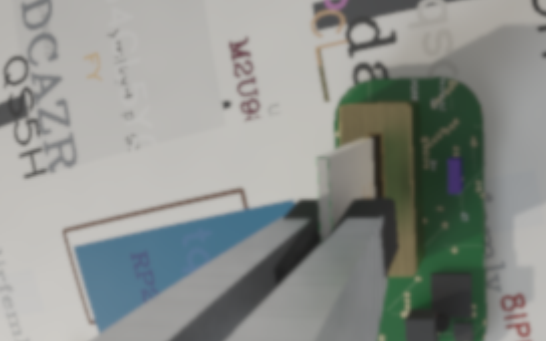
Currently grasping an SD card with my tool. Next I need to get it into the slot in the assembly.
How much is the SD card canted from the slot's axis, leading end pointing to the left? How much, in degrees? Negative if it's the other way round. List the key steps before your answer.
Leading end at [369, 196]
30 mm back along its center line: [329, 228]
If it were straight, that would be at [329, 228]
The difference has a component of 0.2 px to the right
At about 5.78 px/mm, that's 0.2 / 5.78 = 0.0 mm
Its back end leans asin(0.0 / 30) = 0° that way
Answer: 0

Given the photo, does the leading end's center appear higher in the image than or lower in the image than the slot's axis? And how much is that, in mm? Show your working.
Leading end at [369, 196], slot at [377, 191]
Gap along the axis ≈ 7.3 mm
Pushed straight in, it lands at [377, 190]
Its miss has a component of 0.8 px toward the top of the picture
Scale that way ≈ 4.59 px/mm
Offset = 0.8 / 4.59 = 0.2 mm
Answer: 0.2 mm higher

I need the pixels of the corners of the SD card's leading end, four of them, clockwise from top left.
[362, 138], [372, 138], [377, 253], [367, 253]

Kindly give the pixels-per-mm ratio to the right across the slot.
4.5

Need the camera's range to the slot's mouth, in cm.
15.1 cm
